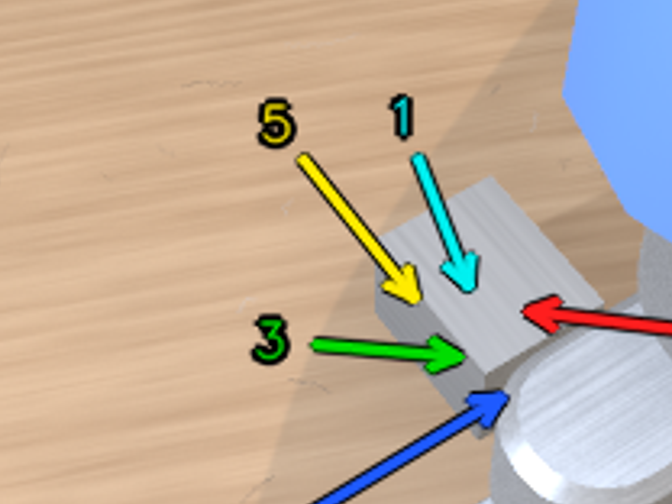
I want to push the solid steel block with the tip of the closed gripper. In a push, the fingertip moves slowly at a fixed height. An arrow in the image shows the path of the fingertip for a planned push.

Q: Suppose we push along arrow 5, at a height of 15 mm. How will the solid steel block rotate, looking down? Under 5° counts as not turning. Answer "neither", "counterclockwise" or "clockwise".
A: counterclockwise

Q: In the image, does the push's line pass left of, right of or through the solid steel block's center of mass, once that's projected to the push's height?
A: Left of it

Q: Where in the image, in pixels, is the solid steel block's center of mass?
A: (484, 307)

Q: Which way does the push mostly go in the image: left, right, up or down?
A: down

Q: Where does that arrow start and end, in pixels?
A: From (303, 159) to (413, 297)
